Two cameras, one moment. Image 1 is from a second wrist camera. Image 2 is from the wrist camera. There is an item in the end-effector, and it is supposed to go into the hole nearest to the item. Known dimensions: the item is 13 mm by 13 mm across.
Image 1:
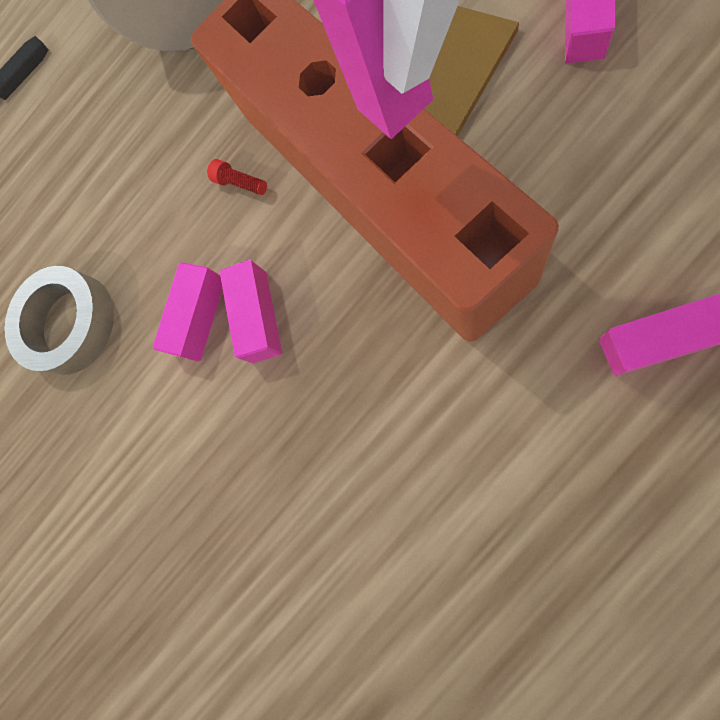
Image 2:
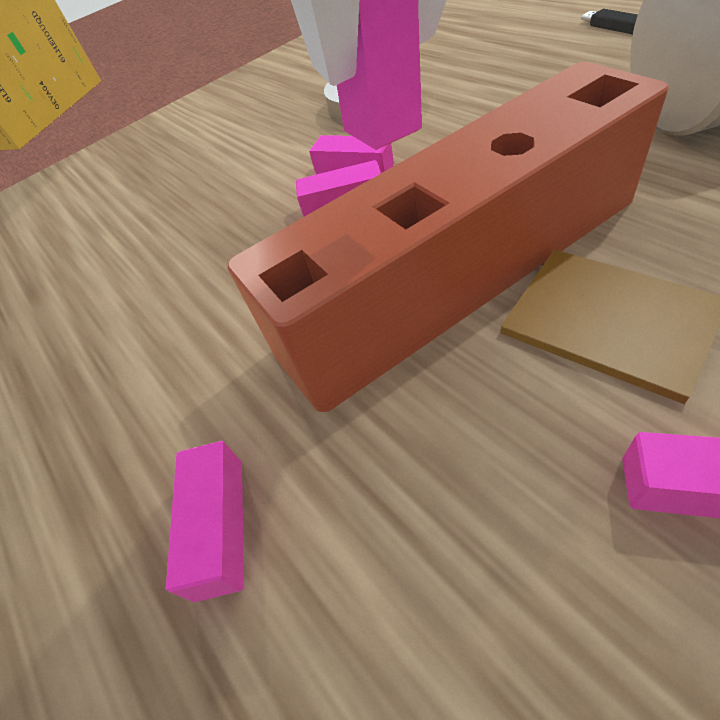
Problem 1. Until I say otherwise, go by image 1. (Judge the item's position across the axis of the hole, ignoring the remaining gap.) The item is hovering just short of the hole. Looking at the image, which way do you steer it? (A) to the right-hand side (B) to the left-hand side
B
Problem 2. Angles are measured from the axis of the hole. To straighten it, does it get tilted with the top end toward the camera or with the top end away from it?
Top toward
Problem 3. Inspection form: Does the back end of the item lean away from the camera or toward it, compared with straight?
The back end leans 2.9° away from the camera.
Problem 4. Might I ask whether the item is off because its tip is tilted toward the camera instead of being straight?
Yes
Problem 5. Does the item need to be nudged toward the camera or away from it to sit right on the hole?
Away from it
